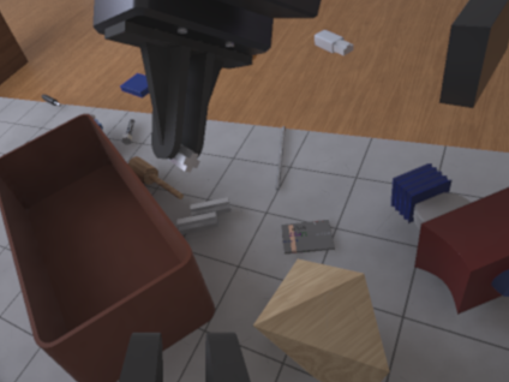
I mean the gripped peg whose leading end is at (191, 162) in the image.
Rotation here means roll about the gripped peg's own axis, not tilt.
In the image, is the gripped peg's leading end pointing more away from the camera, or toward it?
Toward
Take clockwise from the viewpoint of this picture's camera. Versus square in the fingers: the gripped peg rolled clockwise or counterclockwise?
Clockwise
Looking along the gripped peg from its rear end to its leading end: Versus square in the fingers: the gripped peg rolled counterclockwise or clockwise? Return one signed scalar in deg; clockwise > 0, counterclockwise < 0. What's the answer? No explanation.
-10
